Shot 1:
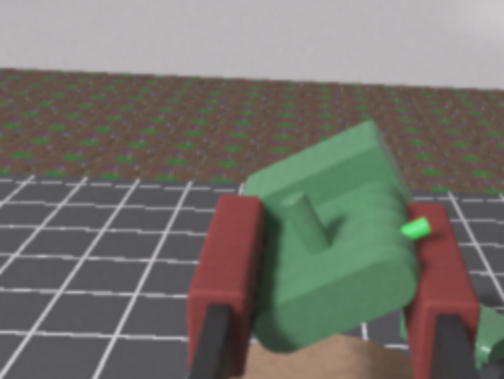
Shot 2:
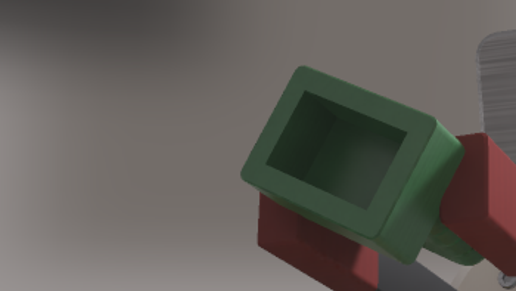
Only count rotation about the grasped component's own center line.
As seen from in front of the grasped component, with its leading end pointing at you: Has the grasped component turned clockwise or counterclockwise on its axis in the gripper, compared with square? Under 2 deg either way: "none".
clockwise
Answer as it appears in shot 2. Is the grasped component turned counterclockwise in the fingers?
no
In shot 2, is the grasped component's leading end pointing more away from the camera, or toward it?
toward
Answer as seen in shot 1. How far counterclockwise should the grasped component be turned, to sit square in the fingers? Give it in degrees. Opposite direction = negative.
-29
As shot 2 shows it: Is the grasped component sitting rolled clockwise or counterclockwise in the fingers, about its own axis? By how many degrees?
clockwise, 29 deg
